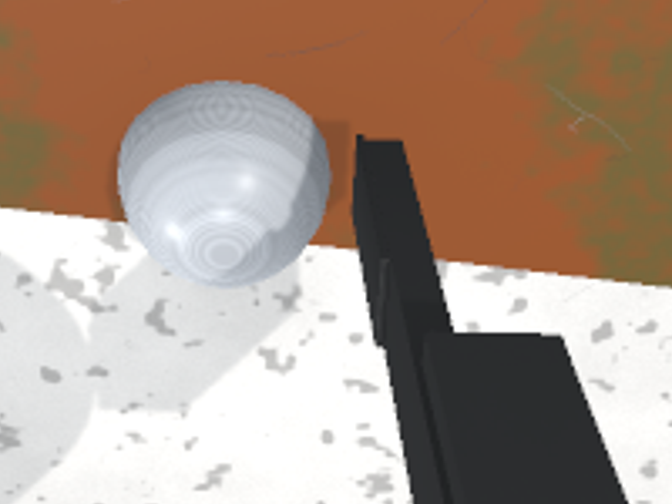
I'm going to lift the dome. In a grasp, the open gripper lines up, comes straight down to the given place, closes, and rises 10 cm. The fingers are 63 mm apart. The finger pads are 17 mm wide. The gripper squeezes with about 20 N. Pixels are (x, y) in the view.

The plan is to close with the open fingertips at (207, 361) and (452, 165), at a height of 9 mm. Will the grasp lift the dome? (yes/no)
no
